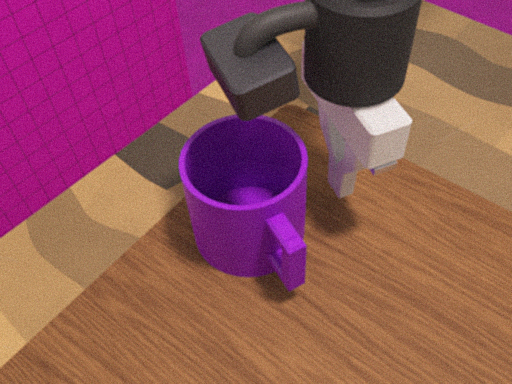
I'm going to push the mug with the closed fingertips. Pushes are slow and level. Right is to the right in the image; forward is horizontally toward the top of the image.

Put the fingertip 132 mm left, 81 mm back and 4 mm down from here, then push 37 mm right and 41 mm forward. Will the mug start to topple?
No.
